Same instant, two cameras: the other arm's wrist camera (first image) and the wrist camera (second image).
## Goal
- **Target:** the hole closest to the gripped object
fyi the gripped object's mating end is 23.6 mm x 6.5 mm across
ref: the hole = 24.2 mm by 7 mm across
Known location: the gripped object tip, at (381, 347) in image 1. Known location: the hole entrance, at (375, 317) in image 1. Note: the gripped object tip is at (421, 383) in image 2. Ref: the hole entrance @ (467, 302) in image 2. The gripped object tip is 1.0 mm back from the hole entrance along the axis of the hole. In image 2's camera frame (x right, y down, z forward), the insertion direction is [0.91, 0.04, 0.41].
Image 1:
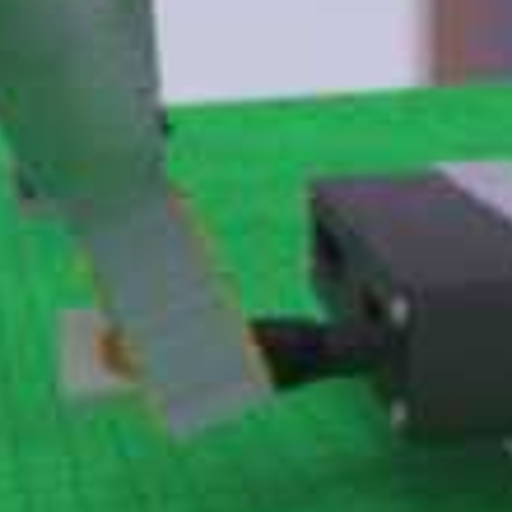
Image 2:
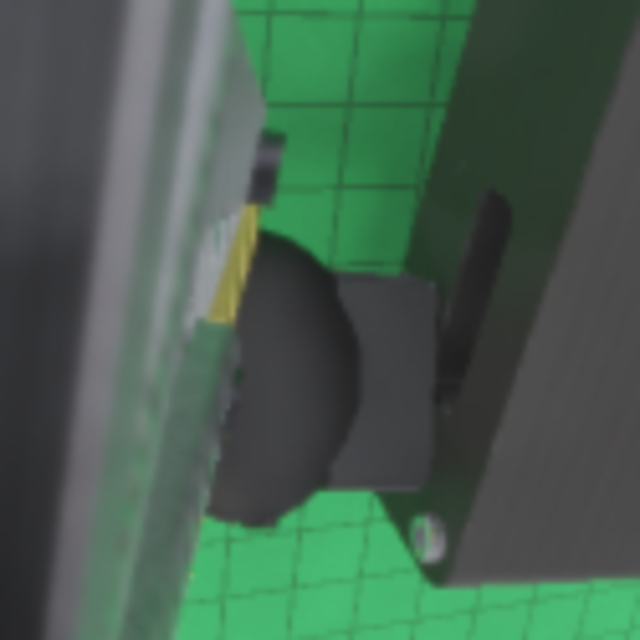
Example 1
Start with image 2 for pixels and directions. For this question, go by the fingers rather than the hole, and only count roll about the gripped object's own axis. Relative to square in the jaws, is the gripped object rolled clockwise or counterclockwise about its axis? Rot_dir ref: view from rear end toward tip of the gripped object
counterclockwise
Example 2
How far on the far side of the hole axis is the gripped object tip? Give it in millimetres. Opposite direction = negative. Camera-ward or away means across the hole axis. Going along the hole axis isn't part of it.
7.7
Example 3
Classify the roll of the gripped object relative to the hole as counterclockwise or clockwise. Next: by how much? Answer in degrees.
counterclockwise, 31 deg
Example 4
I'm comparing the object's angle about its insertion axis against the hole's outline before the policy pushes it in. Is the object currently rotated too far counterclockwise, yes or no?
Yes.
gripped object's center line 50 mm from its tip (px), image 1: (109, 366)
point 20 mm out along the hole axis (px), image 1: (270, 322)
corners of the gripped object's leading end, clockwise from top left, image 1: (389, 315), (393, 349), (374, 376), (370, 345)
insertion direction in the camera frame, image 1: [1.00, -0.06, 0.02]
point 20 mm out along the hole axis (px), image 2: (290, 291)
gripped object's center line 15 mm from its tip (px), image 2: (294, 378)
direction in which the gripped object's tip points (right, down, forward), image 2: [0.92, 0.05, 0.40]
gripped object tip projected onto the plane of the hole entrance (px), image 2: (429, 383)
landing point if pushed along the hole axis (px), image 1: (386, 347)
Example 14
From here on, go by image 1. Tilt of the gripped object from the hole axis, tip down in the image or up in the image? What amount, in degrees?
up, 1 deg
